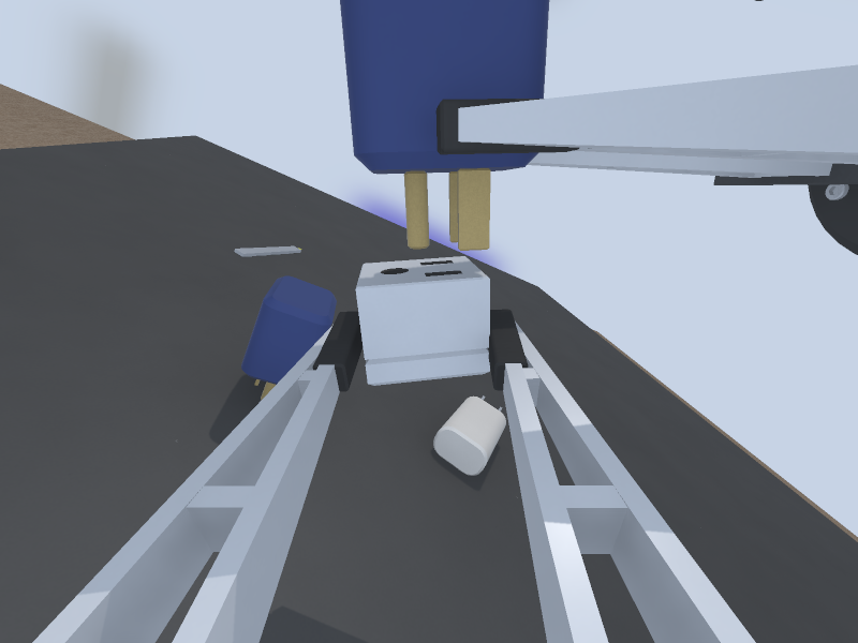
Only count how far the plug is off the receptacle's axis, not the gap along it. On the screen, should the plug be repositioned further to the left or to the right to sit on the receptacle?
It should be repositioned further to the left.
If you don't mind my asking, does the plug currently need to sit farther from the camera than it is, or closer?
farther
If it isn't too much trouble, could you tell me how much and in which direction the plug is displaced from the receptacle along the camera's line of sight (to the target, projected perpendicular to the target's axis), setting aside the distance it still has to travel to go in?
6.6 mm toward the camera
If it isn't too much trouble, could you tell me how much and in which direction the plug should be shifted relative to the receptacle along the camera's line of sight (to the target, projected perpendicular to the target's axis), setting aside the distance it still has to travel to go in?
6.6 mm away from the camera
